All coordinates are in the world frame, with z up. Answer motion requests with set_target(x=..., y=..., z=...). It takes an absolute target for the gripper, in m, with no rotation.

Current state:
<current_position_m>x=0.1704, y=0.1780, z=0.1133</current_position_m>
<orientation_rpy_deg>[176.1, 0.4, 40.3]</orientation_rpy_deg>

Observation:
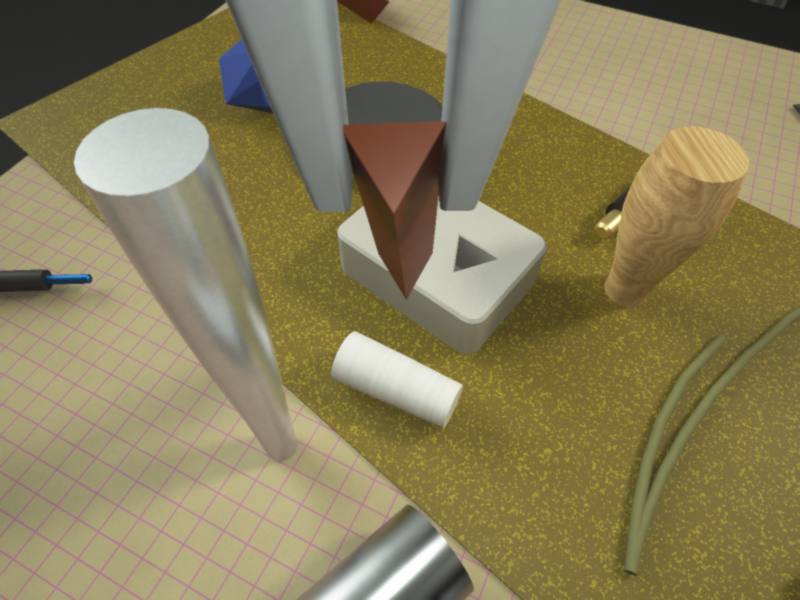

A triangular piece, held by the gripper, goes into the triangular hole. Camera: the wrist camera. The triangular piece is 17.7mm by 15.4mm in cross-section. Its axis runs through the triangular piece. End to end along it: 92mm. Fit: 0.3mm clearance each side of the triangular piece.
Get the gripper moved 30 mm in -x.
set_target(x=0.1404, y=0.1780, z=0.1133)
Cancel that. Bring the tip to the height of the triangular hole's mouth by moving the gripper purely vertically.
set_target(x=0.1704, y=0.1780, z=0.0886)
